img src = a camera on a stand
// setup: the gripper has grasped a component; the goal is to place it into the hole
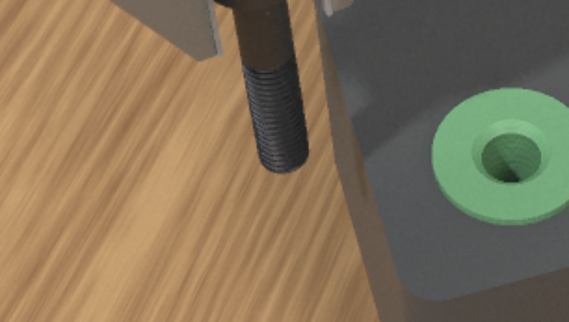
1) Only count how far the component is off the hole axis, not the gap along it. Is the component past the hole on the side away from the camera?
No

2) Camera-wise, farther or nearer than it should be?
Nearer

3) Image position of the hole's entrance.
[511, 151]

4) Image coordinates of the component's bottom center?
[284, 153]

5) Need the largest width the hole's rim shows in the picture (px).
60 px

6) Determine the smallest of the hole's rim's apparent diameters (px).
49 px

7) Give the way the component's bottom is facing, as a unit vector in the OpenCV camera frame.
[0.03, 0.74, 0.67]

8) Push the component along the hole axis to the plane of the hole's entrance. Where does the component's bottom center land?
[289, 185]
